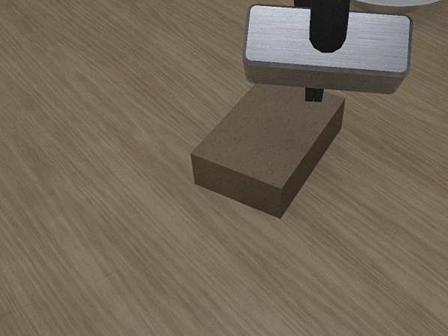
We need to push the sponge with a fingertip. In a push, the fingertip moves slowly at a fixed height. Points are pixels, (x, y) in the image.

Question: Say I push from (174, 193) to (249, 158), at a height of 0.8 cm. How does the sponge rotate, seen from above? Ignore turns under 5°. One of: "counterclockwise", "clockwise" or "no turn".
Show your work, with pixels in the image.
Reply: In the image, it goes mostly right.
The center of mass is at (271, 139). Projected to the push's height, it's at (271, 146).
The push's line passes through the center of mass.
Pushing right, through the center of mass, slides it with almost no turn.
Answer: no turn
